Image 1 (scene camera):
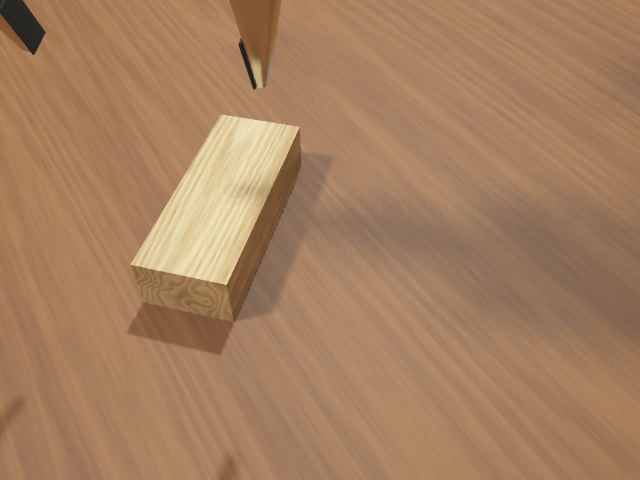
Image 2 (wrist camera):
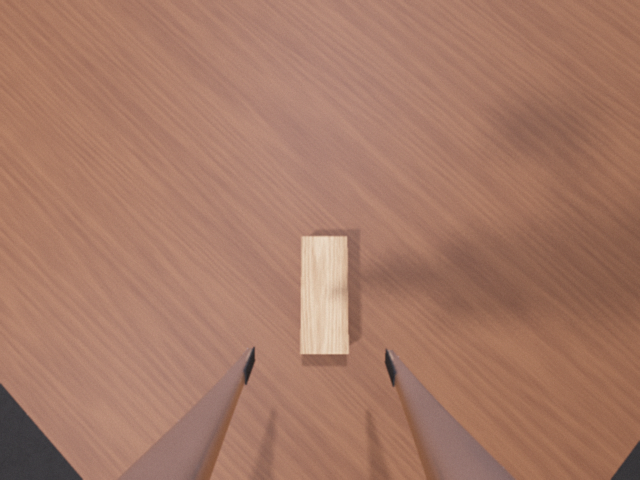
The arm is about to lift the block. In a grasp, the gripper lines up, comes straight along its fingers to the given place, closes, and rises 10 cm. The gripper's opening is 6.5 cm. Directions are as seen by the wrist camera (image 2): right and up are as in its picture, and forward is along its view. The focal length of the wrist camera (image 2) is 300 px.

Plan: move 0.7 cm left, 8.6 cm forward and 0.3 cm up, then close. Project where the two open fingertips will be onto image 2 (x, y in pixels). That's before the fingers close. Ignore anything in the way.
[269, 308] and [352, 309]

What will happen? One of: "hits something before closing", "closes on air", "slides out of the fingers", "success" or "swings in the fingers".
success
